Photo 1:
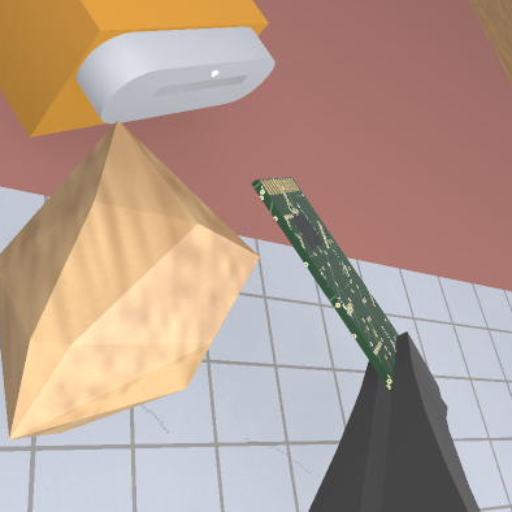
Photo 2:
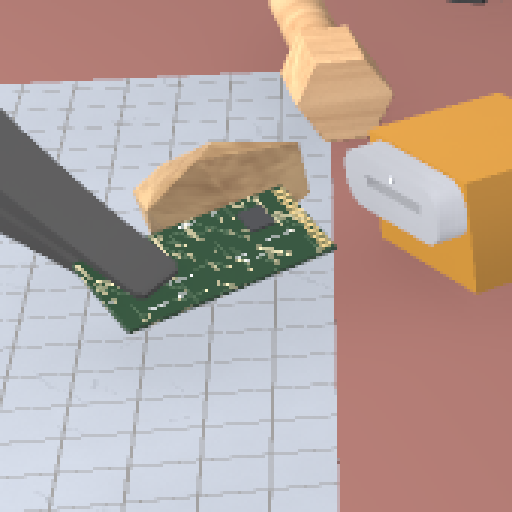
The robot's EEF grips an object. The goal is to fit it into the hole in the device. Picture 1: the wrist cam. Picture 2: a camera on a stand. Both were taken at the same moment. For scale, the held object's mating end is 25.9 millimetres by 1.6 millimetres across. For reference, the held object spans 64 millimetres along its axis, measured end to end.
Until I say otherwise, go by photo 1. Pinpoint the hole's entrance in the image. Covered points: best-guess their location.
(203, 85)
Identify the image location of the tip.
(272, 179)
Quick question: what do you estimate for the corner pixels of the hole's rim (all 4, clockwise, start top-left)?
(159, 87), (248, 74), (240, 83), (151, 97)
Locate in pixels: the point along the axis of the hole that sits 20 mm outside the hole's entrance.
(251, 156)
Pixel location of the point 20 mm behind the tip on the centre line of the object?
(324, 256)
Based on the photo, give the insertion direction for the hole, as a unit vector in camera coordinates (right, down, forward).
[-0.57, -0.80, 0.16]
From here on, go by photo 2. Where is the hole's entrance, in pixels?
(393, 194)
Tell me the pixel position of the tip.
(309, 216)
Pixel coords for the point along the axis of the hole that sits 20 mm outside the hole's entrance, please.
(331, 213)
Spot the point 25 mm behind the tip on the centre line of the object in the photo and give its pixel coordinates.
(231, 247)
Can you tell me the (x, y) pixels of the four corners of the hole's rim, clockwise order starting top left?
(366, 173), (419, 204), (420, 215), (367, 184)
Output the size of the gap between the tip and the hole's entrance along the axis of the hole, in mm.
27.1 mm
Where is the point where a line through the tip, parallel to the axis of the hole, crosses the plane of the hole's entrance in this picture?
(393, 191)
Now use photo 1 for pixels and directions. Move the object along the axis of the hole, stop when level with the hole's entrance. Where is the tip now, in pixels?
(206, 82)
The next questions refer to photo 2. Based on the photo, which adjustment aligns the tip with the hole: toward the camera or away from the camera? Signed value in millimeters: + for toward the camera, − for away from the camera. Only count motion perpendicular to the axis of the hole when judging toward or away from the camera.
-0.7
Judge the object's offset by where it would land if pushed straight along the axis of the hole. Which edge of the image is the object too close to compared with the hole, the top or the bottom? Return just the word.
top
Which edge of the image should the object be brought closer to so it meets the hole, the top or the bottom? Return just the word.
bottom
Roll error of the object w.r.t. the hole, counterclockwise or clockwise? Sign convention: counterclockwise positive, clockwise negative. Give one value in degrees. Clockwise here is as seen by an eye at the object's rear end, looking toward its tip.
-25
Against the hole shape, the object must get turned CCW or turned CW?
CCW
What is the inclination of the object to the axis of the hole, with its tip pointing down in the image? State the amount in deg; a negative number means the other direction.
-4
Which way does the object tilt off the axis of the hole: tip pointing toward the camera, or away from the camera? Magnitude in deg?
away, 2 degrees
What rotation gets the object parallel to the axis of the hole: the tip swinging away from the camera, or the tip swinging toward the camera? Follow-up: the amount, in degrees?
toward, 2 degrees
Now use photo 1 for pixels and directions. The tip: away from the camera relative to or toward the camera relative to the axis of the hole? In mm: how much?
toward, 0.6 mm
